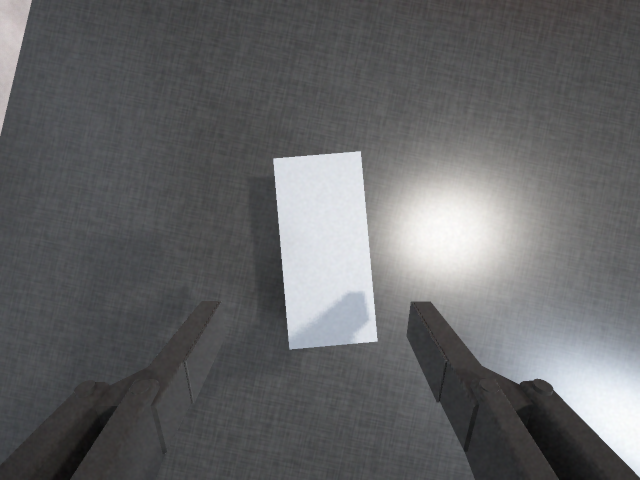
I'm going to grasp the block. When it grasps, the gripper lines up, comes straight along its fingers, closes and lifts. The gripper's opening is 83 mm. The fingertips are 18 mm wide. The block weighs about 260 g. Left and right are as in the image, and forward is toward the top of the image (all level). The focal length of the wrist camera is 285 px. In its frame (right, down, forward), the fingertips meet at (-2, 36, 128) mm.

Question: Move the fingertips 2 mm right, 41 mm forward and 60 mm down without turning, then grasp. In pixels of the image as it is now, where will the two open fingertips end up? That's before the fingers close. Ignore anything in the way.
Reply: (256, 231) and (381, 232)

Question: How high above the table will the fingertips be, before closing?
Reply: 28 mm

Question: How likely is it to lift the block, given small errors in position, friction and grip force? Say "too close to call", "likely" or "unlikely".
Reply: likely
